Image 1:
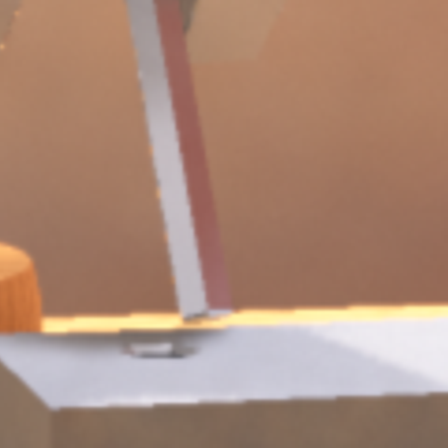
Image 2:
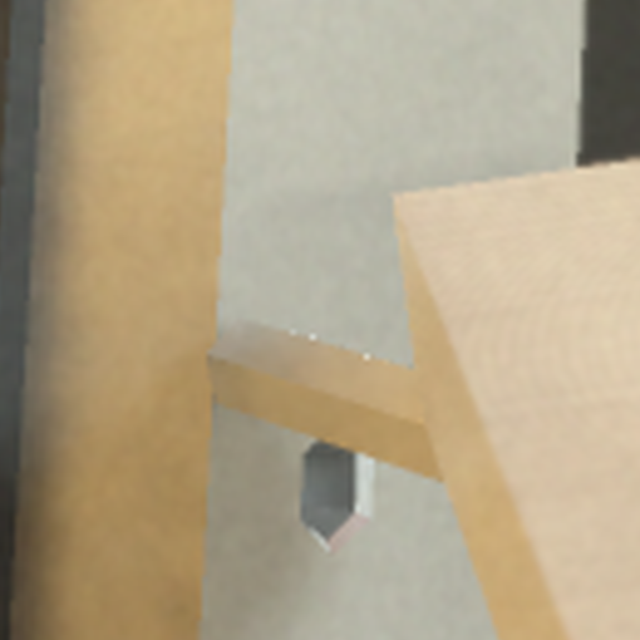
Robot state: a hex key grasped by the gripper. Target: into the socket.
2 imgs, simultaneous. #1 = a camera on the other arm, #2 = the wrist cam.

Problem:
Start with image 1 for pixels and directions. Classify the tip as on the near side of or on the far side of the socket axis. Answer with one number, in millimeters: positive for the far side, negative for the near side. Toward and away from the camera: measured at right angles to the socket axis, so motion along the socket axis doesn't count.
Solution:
12
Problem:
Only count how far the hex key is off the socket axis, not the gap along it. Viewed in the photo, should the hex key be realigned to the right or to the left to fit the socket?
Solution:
Left
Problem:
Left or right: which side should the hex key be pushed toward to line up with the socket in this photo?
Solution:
left
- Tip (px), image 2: [244, 364]
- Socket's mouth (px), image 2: [337, 486]
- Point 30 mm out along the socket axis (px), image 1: [161, 27]
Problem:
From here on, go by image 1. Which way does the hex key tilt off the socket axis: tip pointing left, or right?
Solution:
Right
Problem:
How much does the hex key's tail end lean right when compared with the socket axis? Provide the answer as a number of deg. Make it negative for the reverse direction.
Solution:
-10.0
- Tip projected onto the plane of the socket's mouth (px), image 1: [207, 329]
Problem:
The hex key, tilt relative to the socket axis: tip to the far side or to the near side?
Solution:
Near side
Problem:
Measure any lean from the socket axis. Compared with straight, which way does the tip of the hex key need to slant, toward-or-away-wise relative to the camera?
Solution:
Away from the camera
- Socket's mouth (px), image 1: [160, 351]
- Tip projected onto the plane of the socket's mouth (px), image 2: [231, 363]
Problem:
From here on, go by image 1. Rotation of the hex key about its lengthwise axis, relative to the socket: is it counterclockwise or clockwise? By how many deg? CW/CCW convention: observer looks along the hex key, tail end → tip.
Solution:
Counterclockwise, 19.0°
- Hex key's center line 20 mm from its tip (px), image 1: [172, 119]
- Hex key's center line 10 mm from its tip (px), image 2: [340, 395]
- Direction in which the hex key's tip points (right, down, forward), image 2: [-0.46, -0.07, 0.89]
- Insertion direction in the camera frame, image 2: [-0.75, 0.00, 0.66]
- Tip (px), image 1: [207, 319]
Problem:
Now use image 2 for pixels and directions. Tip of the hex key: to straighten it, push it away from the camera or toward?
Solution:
Toward
